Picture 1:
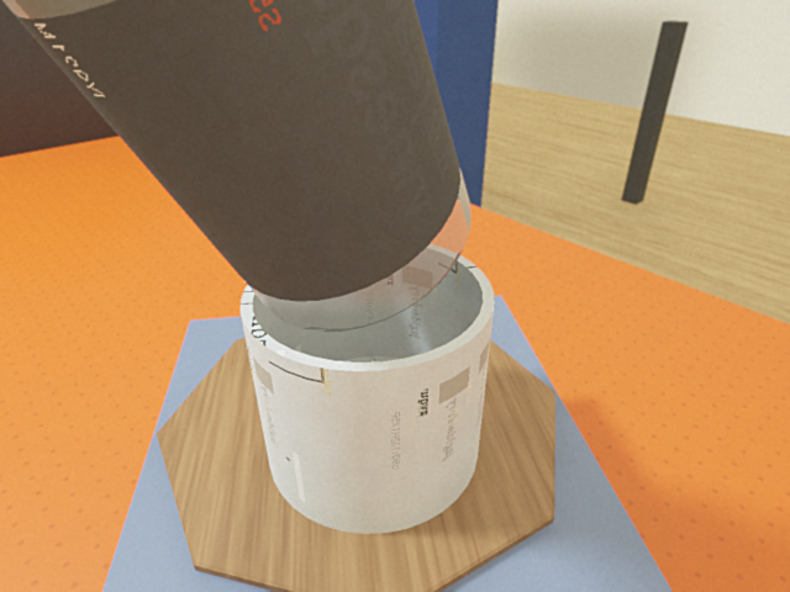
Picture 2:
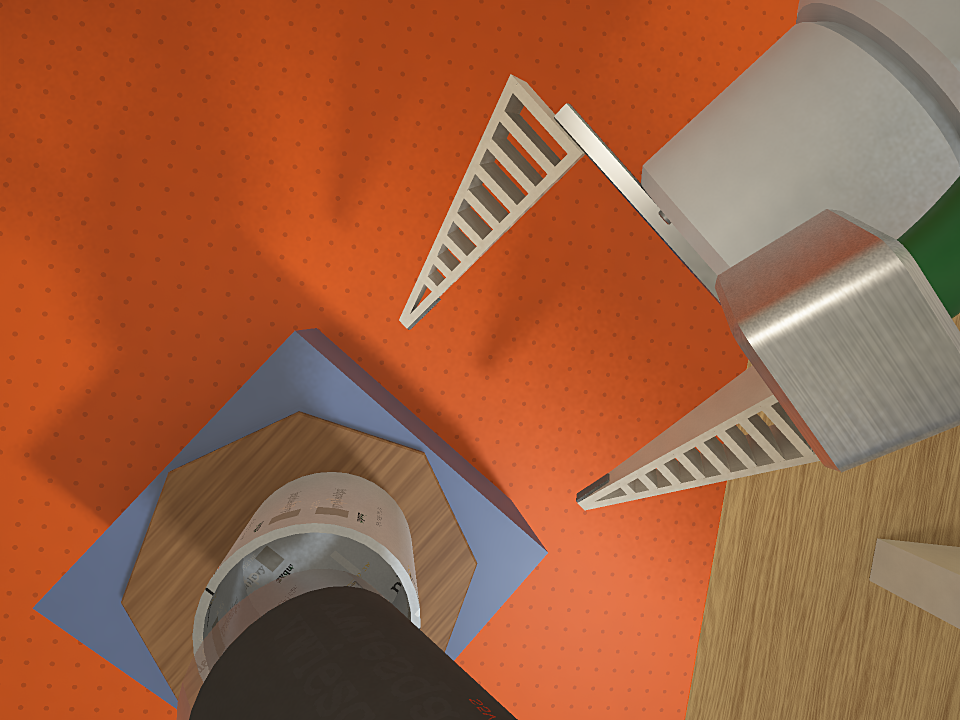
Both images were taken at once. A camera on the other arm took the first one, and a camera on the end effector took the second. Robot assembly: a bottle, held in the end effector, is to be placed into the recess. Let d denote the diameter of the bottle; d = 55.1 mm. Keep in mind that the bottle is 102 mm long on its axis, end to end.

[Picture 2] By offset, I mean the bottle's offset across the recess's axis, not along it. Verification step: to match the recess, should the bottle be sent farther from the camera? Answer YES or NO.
NO

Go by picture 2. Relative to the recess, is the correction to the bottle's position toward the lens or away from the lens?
Toward the lens

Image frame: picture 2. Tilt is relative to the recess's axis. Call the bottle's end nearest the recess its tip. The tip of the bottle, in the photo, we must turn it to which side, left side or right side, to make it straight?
right

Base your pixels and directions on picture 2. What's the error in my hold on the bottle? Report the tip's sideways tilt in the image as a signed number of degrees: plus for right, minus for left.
-26.0°

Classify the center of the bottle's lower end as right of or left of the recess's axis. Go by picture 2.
left

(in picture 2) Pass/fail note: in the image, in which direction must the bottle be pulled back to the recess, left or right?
Right
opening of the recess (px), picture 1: [368, 290]
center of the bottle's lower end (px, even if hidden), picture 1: [360, 240]
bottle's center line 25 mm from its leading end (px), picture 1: [318, 161]
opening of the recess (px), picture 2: [310, 630]
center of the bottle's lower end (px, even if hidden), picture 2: [294, 671]
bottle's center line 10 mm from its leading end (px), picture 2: [308, 693]
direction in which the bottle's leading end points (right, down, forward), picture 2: [-0.59, -0.07, 0.80]
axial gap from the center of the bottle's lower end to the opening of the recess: 12 mm
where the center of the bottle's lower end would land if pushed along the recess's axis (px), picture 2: [301, 646]
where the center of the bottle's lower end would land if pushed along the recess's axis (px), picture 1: [362, 281]

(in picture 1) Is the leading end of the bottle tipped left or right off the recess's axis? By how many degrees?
18.6° right
